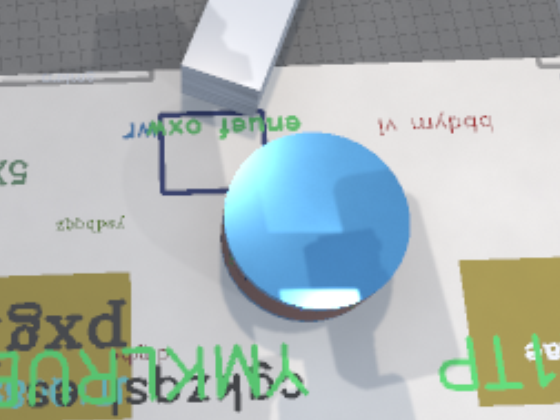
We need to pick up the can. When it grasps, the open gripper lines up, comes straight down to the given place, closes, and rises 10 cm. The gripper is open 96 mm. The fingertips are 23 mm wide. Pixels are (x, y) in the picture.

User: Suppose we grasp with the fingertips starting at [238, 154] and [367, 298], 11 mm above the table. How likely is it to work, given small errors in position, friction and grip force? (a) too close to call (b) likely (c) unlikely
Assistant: a
